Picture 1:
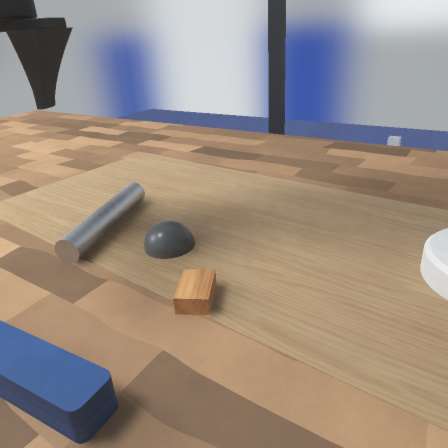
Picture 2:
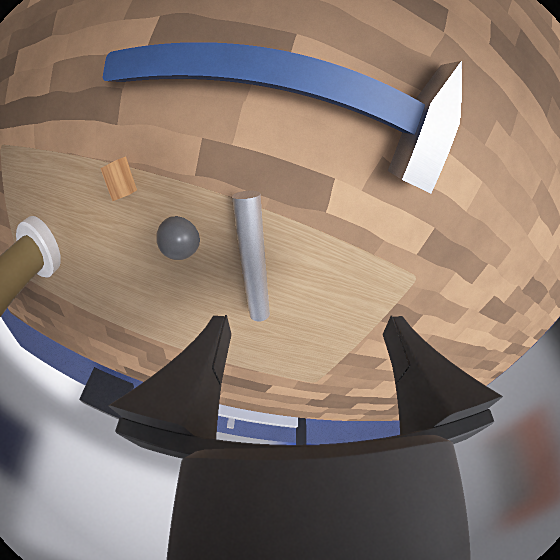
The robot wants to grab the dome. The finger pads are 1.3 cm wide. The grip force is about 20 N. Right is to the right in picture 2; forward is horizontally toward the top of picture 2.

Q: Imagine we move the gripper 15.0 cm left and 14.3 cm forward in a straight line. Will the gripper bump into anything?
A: No
